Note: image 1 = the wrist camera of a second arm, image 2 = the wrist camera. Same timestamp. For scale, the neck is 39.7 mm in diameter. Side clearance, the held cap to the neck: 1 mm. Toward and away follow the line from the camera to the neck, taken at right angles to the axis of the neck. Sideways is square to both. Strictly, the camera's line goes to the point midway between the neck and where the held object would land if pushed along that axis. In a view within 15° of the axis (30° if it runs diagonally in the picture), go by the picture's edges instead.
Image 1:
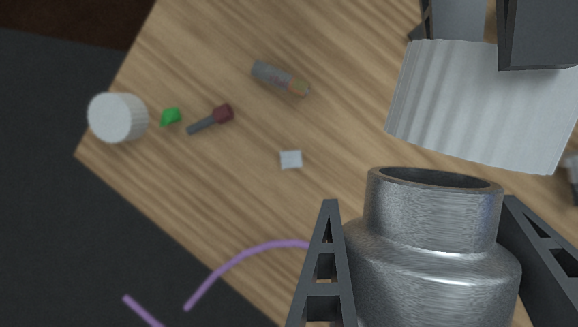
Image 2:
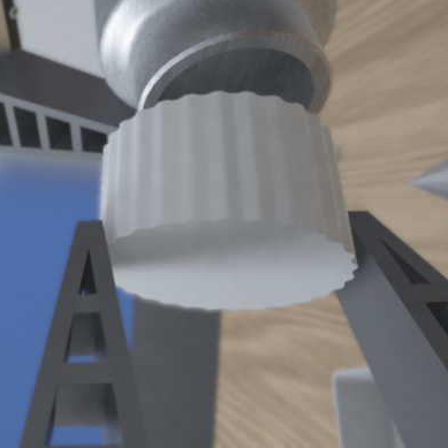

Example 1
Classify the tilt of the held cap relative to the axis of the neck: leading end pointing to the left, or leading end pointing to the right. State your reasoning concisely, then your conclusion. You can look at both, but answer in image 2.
Leading end at [210, 158]
20 mm back along its center line: [215, 243]
If it were straight, that would be at [230, 237]
The difference has a component of 16.7 px to the left
At about 5.49 px/mm, that's 16.7 / 5.49 = 3.0 mm
Its rear end leans asin(3.0 / 20) = 9° that way, so its leading end points to the right
Final answer: right
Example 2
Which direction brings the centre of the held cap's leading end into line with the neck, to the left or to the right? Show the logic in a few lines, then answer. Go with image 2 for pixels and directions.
Leading end at [210, 158], neck at [231, 107]
Gap along the axis ≈ 10.1 mm
Pushed straight on, it lands at [202, 124]
Its miss has a component of 32.9 px to the left
Scale that way ≈ 4.88 px/mm
Offset = 32.9 / 4.88 = 6.7 mm
Final answer: right
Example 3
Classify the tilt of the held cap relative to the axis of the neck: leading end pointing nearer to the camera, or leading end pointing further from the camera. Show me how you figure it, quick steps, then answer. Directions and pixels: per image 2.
If it were straight, the held cap would be seen about 52° from end-on
It's seen about 58° from end-on
Its rear end leans 58 - 52 = 6° further from the camera, so its leading end points nearer to the camera
Final answer: nearer
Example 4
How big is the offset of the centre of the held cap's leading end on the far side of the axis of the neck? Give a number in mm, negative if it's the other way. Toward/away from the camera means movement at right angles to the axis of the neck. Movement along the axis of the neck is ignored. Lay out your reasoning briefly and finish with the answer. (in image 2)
Image 2: leading end at [210, 158], neck at [231, 107]
Image 1: leading end at [460, 147], neck at [431, 176]
Let g be the gap along the axis, d the offset away from image 2's camera, and s the offset to the right in image 2
s ≈ -6.7 mm
In image 2 it looks 9.3 mm out along the axis: 0.74 g + 0.68 d + 0.02 s = 9.3
In image 1 it looks 9.5 mm out along the axis: 0.99 g + 0.09 d + 0.11 s = 9.5
Solving: g = 10.1 mm, d = 2.9 mm
Final answer: 2.9
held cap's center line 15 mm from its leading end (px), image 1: [478, 97]
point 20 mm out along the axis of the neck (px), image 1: [440, 112]
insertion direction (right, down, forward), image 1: [-0.07, 0.99, 0.15]
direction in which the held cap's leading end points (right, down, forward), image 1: [-0.20, 0.94, 0.27]
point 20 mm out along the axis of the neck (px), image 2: [253, 179]
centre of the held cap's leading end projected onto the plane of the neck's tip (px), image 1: [455, 180]
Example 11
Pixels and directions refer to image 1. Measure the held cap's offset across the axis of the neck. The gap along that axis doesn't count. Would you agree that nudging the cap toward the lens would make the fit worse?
Yes
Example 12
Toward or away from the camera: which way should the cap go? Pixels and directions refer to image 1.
Away from the camera
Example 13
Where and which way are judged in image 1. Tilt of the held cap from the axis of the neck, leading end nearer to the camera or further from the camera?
further
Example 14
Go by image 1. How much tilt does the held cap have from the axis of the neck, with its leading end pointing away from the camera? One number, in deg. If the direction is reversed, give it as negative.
3
